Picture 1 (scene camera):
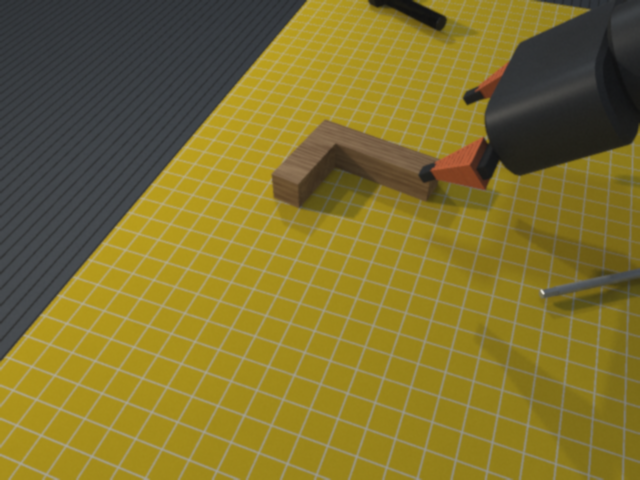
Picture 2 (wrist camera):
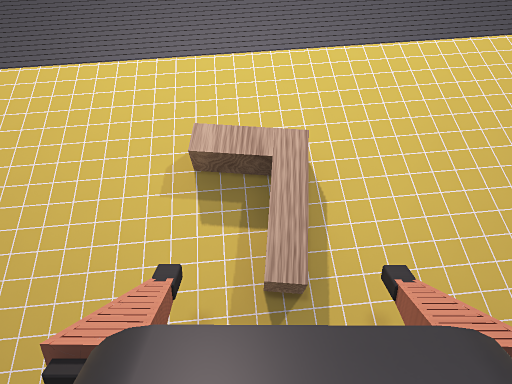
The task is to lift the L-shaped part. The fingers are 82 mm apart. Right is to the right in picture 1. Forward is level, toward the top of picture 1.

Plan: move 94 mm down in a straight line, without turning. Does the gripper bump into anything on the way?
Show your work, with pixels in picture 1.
Path of the gripper's tip: [446, 133] to [428, 230]
Height above the table: 59 mm to -35 mm
After 57 mm, a finger hits the table at [414, 243].
Answer: Yes.
